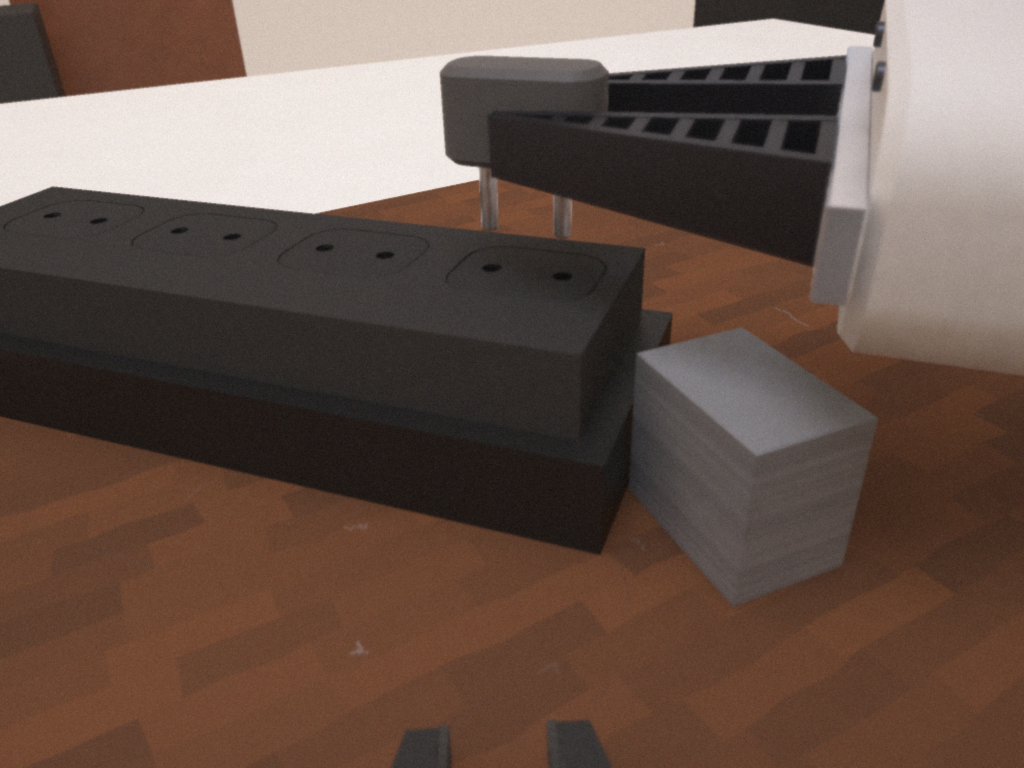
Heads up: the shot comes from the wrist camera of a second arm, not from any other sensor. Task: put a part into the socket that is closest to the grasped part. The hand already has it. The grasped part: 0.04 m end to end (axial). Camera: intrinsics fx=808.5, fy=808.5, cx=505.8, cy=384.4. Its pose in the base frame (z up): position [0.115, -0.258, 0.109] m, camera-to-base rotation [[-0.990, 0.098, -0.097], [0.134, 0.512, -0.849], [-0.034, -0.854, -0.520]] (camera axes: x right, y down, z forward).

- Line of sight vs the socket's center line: 66.6°
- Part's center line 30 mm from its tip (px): x=523, y=107
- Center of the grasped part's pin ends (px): x=525, y=232
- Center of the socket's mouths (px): x=526, y=272

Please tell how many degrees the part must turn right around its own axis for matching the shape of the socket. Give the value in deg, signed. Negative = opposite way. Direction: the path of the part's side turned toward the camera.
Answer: 0.0

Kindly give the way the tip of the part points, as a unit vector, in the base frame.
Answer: [0.00, 0.00, -1.00]

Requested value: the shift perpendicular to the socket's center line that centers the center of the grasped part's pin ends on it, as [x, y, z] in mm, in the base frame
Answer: [0.0, -0.1, 0.0]
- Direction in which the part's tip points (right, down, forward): [0.03, 0.85, 0.52]

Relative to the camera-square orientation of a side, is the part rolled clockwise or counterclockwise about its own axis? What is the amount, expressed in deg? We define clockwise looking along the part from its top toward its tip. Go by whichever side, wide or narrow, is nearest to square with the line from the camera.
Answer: Clockwise, 20.0°
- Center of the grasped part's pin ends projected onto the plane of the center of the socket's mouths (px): x=526, y=272
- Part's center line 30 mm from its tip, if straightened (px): x=523, y=107
